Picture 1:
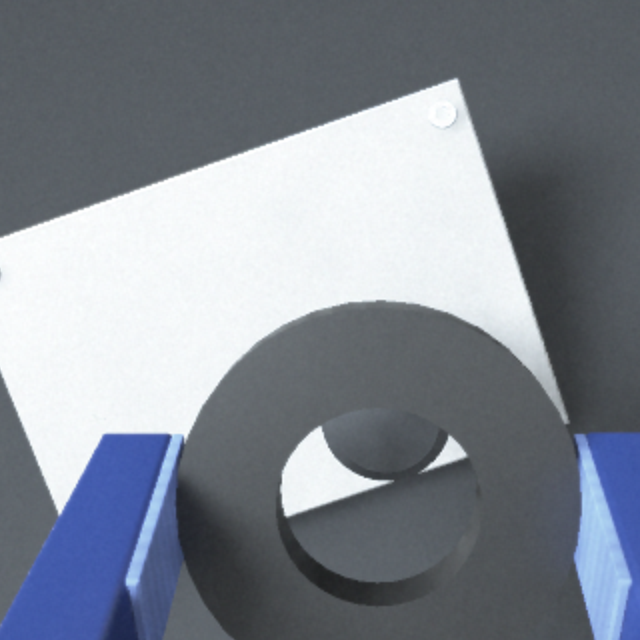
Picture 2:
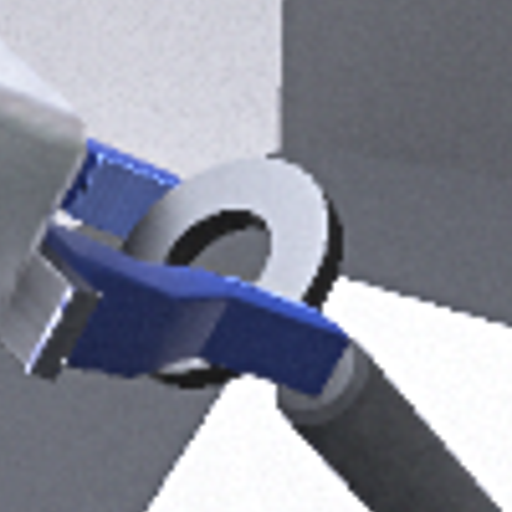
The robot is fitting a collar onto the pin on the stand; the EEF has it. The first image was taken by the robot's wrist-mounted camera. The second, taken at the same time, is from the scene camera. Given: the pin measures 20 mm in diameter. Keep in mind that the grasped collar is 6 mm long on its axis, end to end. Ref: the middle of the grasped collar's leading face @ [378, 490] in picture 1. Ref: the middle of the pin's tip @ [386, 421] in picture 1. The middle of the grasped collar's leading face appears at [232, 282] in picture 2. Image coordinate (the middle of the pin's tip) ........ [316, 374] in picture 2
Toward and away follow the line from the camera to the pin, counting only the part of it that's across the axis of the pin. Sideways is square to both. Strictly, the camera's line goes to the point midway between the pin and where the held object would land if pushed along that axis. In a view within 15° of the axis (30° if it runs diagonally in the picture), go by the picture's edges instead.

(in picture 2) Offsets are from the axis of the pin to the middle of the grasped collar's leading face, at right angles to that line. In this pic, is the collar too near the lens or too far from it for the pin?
Too far
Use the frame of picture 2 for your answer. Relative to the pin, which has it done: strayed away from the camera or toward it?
away
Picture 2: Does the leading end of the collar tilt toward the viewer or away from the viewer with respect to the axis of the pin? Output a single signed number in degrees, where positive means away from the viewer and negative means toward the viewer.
0.3
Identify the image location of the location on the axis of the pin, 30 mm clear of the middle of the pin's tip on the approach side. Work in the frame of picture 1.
[388, 490]
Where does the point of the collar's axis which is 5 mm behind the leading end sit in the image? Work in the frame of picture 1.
[379, 505]
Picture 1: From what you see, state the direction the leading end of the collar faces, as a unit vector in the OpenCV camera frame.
[-0.01, -0.13, 0.99]
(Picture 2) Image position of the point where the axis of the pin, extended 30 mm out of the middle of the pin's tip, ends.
[233, 280]
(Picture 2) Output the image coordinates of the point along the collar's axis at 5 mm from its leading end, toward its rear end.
[218, 265]
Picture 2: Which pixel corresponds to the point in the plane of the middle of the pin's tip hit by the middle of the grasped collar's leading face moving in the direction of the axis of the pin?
[312, 372]
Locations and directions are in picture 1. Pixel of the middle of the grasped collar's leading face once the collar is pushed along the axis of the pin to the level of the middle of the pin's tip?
[378, 423]
